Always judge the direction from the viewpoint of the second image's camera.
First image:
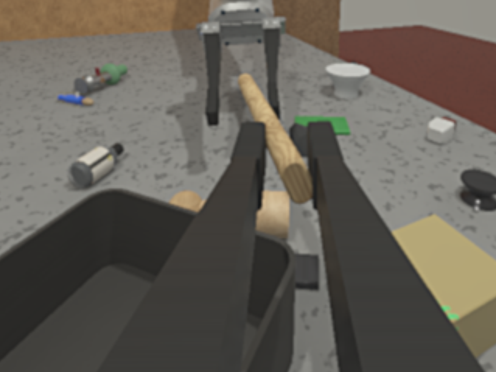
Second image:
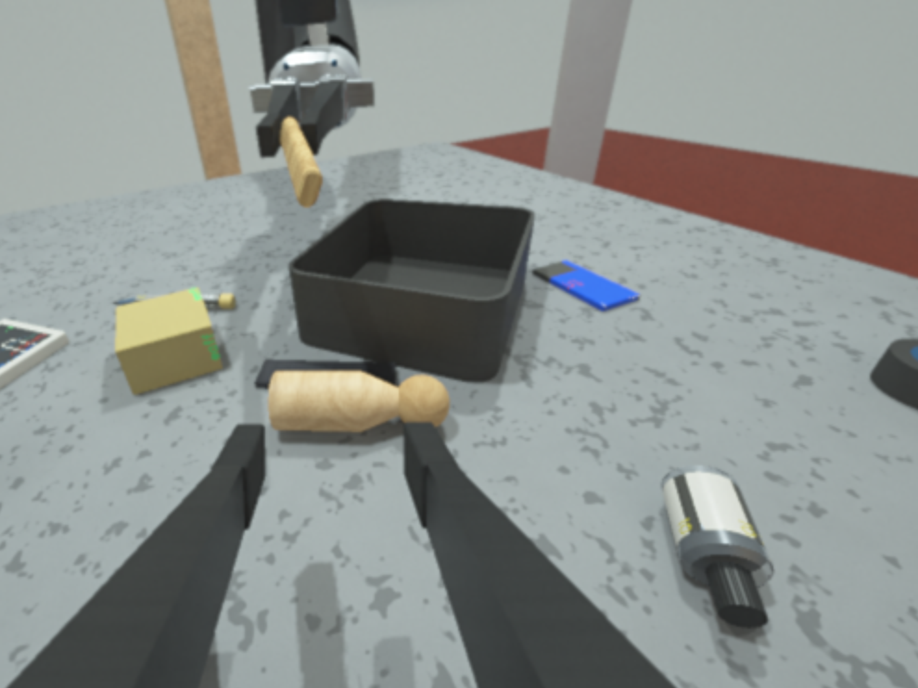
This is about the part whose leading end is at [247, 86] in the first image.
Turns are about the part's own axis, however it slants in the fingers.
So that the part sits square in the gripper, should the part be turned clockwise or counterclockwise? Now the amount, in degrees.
Counterclockwise, 22.1°
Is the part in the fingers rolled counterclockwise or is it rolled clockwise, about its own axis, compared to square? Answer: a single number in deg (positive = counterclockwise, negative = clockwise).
-22.1
